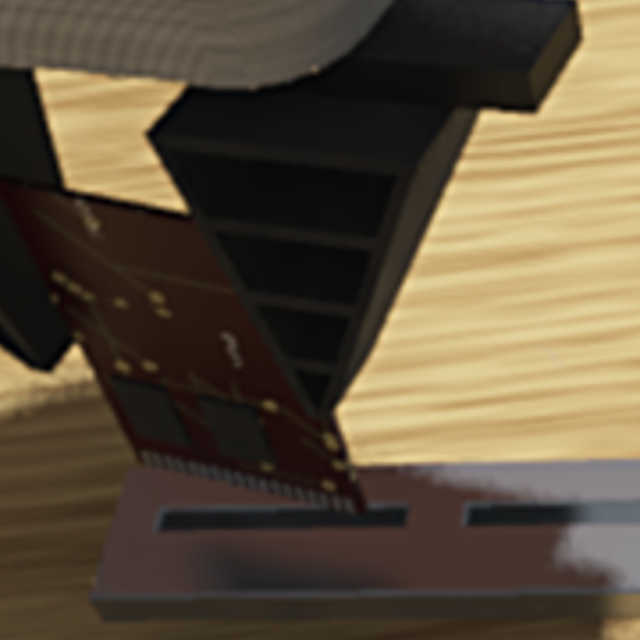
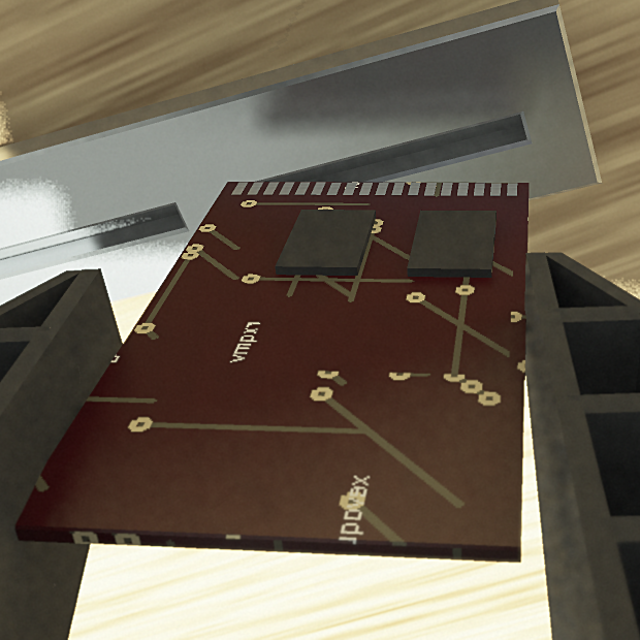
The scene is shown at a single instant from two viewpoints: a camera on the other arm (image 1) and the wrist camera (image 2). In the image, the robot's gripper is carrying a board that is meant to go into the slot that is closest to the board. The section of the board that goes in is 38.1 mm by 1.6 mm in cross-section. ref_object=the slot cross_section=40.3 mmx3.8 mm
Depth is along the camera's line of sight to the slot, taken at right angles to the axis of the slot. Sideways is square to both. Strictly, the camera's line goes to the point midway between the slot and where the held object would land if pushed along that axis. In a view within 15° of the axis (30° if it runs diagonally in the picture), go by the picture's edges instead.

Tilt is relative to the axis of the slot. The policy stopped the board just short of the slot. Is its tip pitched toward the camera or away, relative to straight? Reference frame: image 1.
Its tip is pitched away from the camera.
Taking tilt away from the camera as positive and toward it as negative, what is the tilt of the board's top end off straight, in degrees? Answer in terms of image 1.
-3°
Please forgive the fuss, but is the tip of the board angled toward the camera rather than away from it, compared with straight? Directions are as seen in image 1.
No
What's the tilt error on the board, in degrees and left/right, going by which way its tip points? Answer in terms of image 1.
2° left
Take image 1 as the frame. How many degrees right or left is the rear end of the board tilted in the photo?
2° right.
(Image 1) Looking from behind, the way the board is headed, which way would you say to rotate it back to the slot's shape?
Counterclockwise.
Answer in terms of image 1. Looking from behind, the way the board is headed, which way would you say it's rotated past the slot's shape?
Clockwise.
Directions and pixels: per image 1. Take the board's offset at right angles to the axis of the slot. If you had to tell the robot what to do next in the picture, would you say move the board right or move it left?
I'd say move it right.
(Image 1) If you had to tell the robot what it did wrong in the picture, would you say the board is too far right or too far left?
I'd say it's too far left.
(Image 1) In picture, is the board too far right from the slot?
No
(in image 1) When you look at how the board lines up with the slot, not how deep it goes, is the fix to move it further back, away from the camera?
Yes
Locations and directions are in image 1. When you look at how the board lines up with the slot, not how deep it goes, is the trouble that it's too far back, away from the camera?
No
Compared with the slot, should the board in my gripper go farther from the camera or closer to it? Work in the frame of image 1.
It should go farther from the camera.
